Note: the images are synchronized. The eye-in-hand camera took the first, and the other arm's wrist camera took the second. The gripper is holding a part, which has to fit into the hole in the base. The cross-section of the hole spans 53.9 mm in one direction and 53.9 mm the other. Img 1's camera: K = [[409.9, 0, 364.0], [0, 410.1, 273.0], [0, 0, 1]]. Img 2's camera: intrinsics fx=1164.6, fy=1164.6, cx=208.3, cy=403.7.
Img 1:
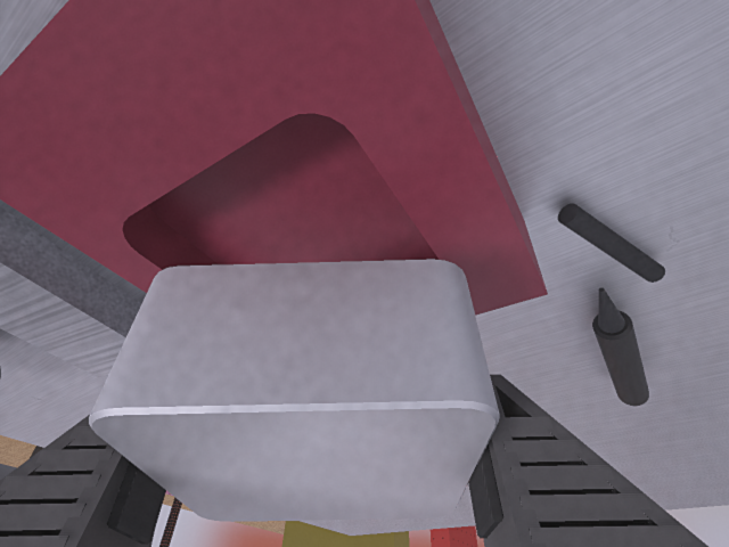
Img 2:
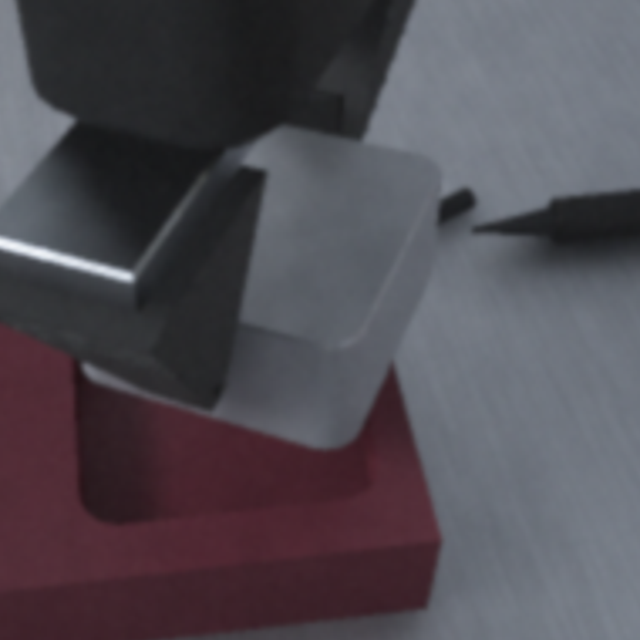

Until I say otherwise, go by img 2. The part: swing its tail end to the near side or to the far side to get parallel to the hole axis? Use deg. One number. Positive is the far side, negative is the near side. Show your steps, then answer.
Leading end at (261,318)
20 mm back along its center line: (259,231)
If it were straight, that would be at (260,237)
The difference has a component of 5.4 px to the far side
At about 4.18 px/mm, that's 5.4 / 4.18 = 1.3 mm
Its tail end leans asin(1.3 / 20) = 4° that way, so its leading end points to the near side
Answer: -4
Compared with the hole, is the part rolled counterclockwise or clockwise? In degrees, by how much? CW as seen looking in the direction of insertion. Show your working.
Across its leading end, its midline runs from (139,286) to (392,354)
Matched to the hole, that would run from (125,334) to (396,303)
So it's rolled about 30° clockwise
Answer: clockwise, 30 degrees
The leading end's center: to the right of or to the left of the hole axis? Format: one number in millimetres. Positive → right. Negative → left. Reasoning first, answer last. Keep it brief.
Leading end at (261,318), hole at (216,392)
Gap along the axis ≈ 16.4 mm
Pushed straight in, it lands at (261,377)
Its miss has a component of 45.4 px right
Scale that way ≈ 5.28 px/mm
Offset = 45.4 / 5.28 = 8.6 mm
Answer: 8.6
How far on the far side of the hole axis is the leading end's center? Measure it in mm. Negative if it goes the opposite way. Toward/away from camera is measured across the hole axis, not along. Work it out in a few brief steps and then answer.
Img 2: leading end at (261,318), hole at (216,392)
Img 1: leading end at (322,350), hole at (297,266)
Let g be the gap along the axis, d the offset away from img 2's camera, and s the offset to the right in img 2
s ≈ 8.6 mm
In img 2 it looks 12.8 mm out along the axis: 0.63 g + 0.78 d - 0.02 s = 12.8
In img 1 it looks 15.2 mm out along the axis: 0.75 g - 0.43 d + 0.5 s = 15.2
Solving: g = 16.5 mm, d = 3.3 mm
Answer: 3.3
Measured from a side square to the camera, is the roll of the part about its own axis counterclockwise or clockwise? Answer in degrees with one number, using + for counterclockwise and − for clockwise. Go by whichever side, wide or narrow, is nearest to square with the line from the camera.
-23
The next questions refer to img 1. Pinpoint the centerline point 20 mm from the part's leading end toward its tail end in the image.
(315,455)
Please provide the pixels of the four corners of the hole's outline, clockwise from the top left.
(106,230), (325,94), (465,297), (282,354)
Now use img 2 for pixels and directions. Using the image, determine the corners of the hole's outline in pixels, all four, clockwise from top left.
(69,304), (333,276), (387,494), (80,529)
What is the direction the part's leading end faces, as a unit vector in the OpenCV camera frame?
[0.05, 0.67, 0.74]
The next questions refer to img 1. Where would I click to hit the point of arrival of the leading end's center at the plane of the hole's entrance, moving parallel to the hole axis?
(330,286)
